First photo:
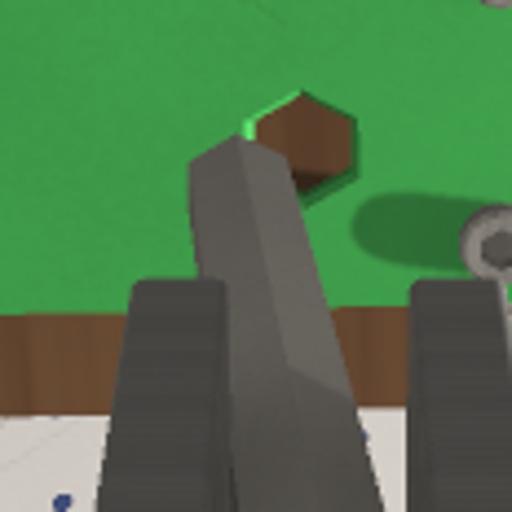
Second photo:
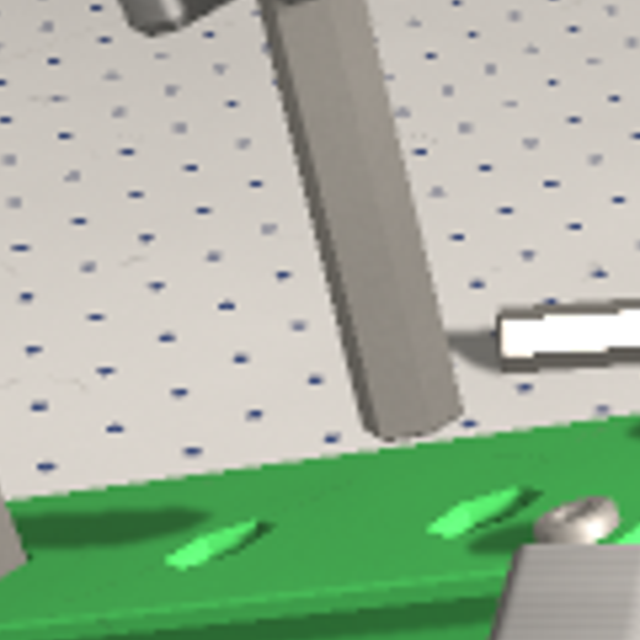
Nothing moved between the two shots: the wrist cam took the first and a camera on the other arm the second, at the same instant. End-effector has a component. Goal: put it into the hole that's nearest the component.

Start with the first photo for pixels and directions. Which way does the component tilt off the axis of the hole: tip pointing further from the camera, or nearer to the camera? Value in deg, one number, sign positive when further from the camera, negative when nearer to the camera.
+1

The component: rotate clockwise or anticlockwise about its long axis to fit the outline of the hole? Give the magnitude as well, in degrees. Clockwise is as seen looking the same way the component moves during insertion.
anticlockwise, 1°

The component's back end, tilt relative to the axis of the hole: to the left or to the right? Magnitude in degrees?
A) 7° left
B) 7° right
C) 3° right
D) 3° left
B

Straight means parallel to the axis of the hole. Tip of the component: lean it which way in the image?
Right
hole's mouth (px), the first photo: (302, 150)
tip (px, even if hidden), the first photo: (236, 183)
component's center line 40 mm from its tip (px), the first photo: (299, 483)
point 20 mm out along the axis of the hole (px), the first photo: (299, 266)
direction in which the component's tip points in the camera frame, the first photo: [-0.12, -0.31, 0.94]
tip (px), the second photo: (414, 425)
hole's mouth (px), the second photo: (485, 511)
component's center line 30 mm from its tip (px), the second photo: (323, 52)
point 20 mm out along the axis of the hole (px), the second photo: (401, 267)
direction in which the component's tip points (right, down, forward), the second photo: [0.18, 0.95, 0.25]
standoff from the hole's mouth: 7 mm
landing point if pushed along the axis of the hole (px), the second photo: (445, 513)
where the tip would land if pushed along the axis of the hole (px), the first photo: (240, 144)

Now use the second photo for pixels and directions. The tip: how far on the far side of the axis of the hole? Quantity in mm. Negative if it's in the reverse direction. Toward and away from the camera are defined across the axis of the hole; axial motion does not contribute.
+3
